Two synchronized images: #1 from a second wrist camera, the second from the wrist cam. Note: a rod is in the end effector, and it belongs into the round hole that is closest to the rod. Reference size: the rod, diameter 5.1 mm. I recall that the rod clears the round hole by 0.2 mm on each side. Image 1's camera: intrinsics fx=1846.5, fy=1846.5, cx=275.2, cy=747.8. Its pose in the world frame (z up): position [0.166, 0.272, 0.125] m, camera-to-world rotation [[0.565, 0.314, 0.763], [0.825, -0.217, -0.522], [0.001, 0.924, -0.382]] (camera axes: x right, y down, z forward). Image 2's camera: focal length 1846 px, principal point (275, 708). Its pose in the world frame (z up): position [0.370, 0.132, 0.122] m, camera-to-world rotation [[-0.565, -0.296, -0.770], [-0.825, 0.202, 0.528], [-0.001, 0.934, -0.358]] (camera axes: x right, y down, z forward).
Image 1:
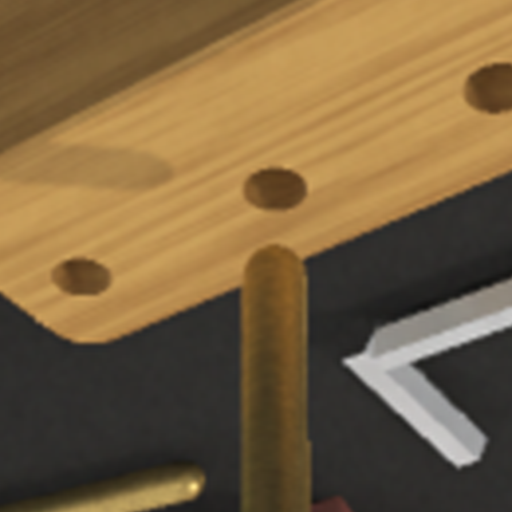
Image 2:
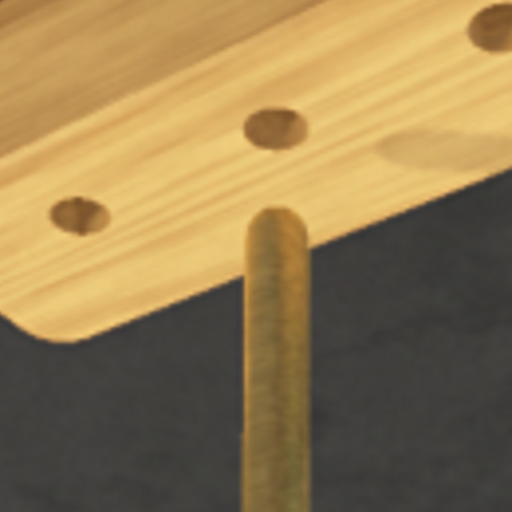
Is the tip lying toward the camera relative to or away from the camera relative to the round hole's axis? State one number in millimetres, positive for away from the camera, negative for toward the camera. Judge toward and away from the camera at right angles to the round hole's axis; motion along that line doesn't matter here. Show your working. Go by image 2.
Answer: Image 2: tip at (276, 212), round hole at (276, 129)
Image 1: tip at (274, 252), round hole at (275, 189)
Let g be the gap along the axis, d the offset away from image 2's camera, and s the offset to the right in image 2
s ≈ 0.1 mm
In image 2 it looks 6.4 mm out along the axis: 0.78 g + 0.62 d = 6.4
In image 1 it looks 4.8 mm out along the axis: 0.77 g - 0.63 d = 4.8
Solving: g = 7.2 mm, d = 1.2 mm
So: 1.2
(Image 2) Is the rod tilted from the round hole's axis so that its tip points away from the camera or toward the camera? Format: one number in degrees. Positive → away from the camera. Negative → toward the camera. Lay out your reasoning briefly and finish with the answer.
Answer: If it were straight, the rod would be seen about 54° from end-on
It's seen about 55° from end-on
Its rear end leans 55 - 54 = 1° away from the camera, so its tip points toward the camera
So: -1
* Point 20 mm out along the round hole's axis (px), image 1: (275, 395)
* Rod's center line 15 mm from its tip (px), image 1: (274, 409)
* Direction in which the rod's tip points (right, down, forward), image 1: [0.00, -0.92, 0.39]
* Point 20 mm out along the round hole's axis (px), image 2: (276, 341)
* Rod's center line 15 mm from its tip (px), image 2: (276, 375)
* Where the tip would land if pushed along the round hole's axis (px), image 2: (276, 139)
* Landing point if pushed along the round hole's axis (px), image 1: (274, 180)
